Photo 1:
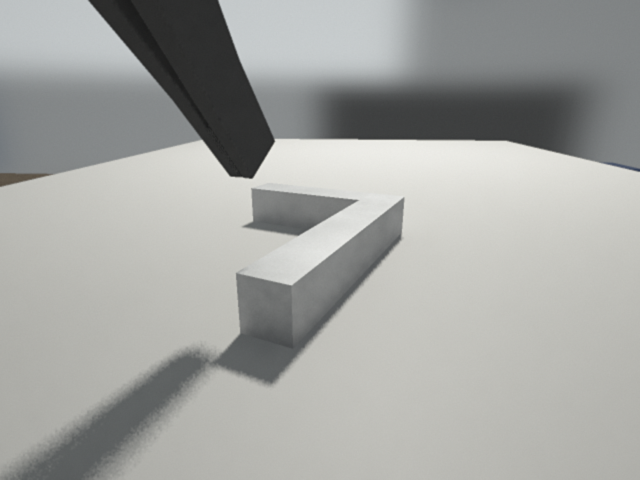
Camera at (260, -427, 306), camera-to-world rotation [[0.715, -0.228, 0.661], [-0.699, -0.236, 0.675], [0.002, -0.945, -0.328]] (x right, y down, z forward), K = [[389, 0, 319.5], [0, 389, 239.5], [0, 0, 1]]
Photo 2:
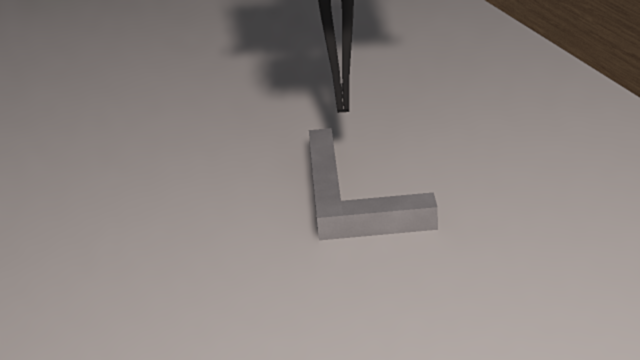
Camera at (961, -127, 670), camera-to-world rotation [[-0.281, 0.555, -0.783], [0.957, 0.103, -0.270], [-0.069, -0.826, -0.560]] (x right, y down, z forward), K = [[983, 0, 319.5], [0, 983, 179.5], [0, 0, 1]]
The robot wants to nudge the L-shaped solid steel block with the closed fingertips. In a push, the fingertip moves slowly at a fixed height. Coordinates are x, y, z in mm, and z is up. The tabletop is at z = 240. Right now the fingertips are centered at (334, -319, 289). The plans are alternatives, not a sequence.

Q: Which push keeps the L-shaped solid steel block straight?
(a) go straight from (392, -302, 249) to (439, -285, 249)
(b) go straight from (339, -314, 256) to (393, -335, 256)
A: (a)
